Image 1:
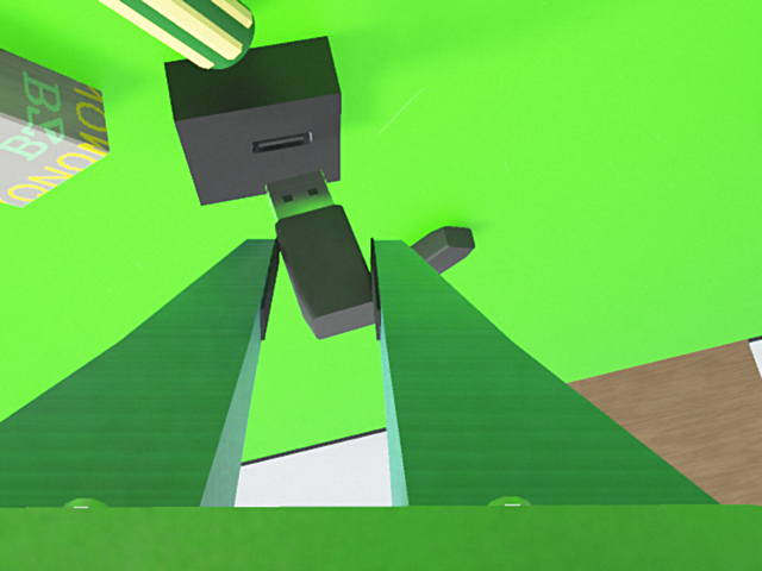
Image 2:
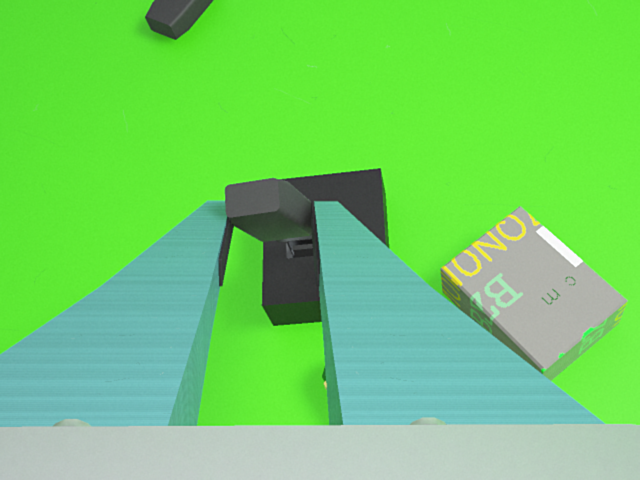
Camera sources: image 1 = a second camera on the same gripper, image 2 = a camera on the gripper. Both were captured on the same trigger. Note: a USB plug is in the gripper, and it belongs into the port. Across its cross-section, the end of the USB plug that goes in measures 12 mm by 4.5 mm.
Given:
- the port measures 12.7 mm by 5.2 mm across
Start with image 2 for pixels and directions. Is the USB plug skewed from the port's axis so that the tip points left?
no
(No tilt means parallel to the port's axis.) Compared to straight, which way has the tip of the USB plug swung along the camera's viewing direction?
Away from the camera
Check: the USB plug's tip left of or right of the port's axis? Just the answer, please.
left
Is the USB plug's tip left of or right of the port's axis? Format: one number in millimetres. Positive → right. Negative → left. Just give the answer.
-0.9
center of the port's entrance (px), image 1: [281, 143]
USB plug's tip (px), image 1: [294, 183]
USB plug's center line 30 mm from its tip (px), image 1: [335, 292]
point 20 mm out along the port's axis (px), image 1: [299, 228]
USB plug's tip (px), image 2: [299, 231]
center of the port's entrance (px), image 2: [309, 247]
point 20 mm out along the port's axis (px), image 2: [294, 209]
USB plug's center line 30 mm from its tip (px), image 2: [262, 204]
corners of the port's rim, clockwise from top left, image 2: [286, 241], [332, 237], [333, 254], [286, 258]
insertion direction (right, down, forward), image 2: [0.17, 0.48, 0.86]
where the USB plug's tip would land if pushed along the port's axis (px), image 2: [306, 249]
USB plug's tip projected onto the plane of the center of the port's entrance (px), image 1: [285, 141]
